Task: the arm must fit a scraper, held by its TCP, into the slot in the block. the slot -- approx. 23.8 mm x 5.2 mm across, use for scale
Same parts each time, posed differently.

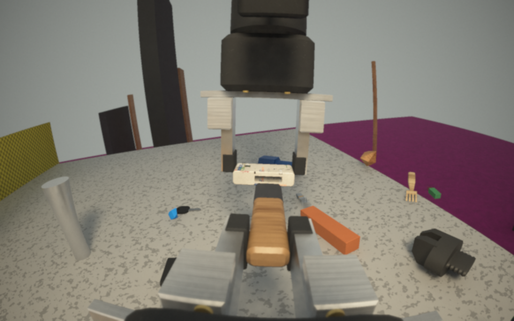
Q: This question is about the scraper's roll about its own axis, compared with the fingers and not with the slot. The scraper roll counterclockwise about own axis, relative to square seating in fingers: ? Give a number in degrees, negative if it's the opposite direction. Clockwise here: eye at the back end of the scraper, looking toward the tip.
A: 0
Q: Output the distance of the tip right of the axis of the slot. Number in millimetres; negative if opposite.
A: 0
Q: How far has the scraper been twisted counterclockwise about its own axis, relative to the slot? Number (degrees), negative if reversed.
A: 0
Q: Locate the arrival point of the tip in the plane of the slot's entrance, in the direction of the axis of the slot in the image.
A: (268, 179)

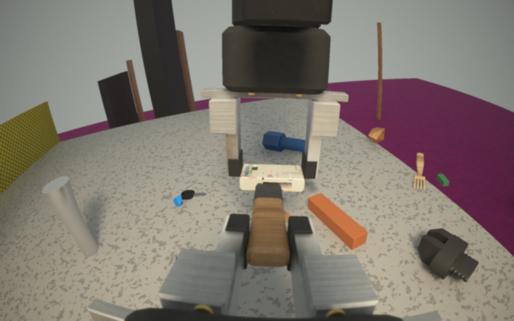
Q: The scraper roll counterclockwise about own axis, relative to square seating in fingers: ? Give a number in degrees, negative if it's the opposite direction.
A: 0
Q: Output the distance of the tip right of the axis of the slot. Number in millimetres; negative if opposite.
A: -7
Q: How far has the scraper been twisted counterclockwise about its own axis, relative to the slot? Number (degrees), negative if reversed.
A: -1
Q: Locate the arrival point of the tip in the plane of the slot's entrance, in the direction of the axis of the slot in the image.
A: (268, 183)

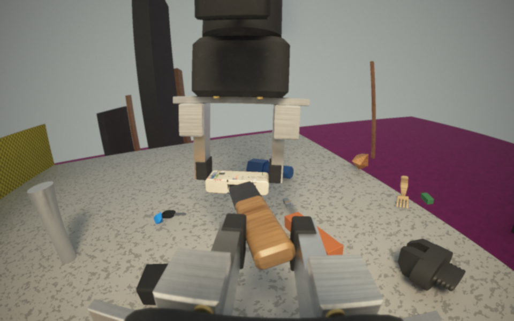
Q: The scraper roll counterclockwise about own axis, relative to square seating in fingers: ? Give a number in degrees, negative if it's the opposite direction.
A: 15
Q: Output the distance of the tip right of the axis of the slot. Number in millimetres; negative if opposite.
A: -2
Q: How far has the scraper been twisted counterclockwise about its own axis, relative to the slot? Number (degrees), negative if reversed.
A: 15
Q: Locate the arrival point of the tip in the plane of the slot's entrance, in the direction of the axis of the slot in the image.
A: (240, 182)

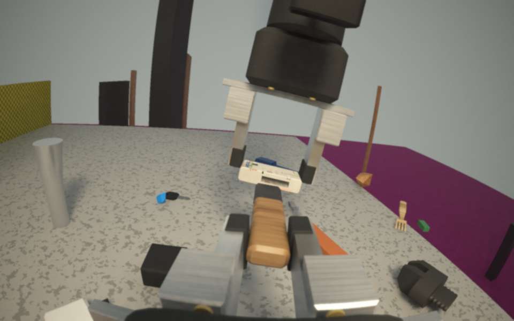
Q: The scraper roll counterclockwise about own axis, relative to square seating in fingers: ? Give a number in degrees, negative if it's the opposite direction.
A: -9
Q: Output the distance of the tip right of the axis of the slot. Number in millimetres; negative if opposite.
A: -6
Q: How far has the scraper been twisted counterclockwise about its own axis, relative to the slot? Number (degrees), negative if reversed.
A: 3
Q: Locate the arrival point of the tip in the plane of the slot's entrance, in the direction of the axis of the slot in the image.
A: (268, 183)

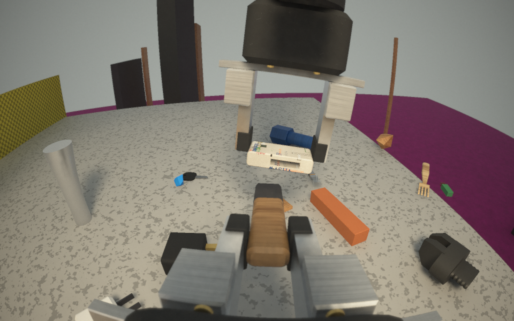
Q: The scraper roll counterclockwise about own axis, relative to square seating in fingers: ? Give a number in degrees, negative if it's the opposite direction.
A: 0
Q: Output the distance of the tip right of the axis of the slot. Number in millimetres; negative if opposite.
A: -12
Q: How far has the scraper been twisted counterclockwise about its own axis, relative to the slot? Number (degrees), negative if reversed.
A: 5
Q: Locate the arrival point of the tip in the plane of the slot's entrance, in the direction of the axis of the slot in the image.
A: (268, 182)

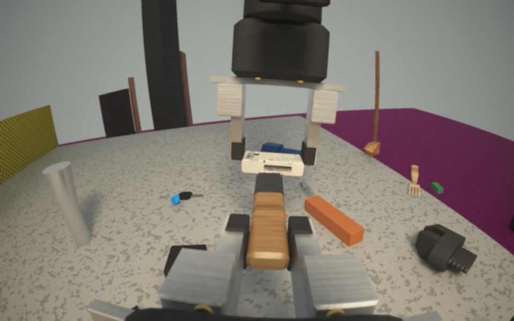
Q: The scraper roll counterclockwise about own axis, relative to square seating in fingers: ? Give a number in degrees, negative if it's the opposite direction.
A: 0
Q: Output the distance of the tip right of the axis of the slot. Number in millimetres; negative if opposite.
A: -7
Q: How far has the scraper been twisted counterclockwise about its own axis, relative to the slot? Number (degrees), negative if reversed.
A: 2
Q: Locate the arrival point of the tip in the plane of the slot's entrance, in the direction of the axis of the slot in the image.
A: (269, 168)

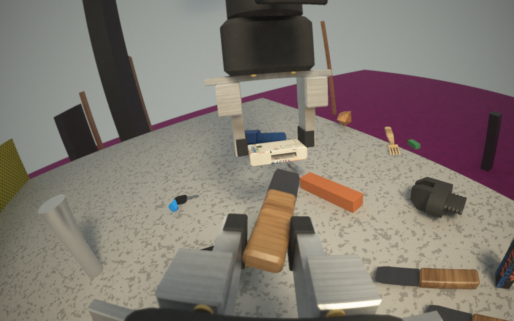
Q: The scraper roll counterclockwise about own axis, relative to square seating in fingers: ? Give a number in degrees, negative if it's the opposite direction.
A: -9
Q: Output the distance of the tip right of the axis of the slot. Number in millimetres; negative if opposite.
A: -4
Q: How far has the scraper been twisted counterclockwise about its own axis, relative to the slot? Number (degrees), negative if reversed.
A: -16
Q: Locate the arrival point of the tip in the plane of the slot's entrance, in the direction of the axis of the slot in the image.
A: (279, 158)
